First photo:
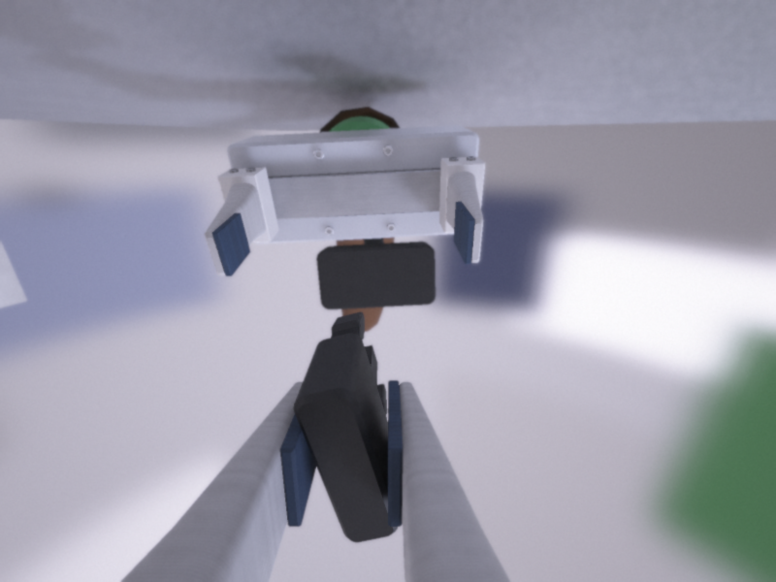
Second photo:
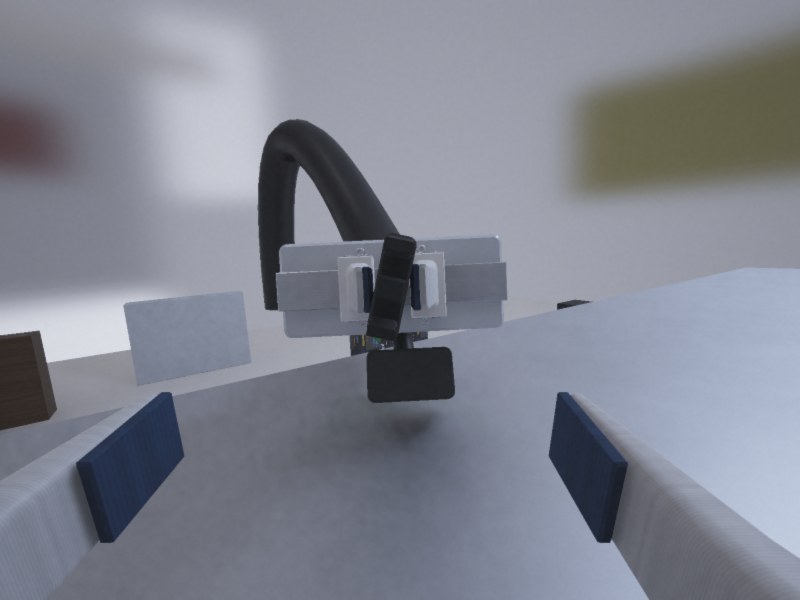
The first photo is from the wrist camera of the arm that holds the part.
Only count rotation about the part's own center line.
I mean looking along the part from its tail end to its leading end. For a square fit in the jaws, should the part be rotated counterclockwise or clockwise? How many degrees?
14° clockwise
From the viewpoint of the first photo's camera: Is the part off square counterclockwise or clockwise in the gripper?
counterclockwise
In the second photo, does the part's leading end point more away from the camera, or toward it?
toward
